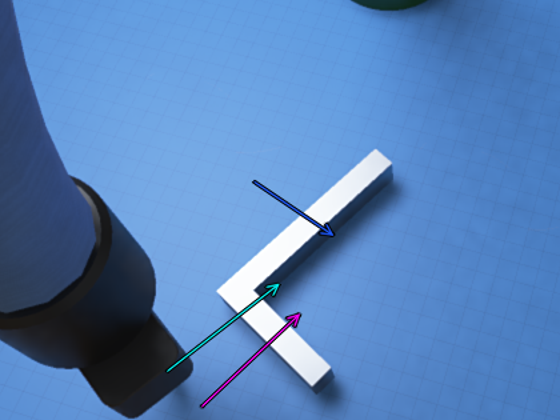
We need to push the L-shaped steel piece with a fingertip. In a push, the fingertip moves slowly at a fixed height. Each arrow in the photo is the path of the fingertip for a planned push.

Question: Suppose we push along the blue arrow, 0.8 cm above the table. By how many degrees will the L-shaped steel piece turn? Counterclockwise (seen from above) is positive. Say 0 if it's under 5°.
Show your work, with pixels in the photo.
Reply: The push goes from [254, 181] to [332, 234].
In the photo, it goes mostly right.
The center of mass is at [301, 267].
The push's line passes above the center of mass.
Pushing right, above the center of mass, turns it clockwise.
Answer: -20
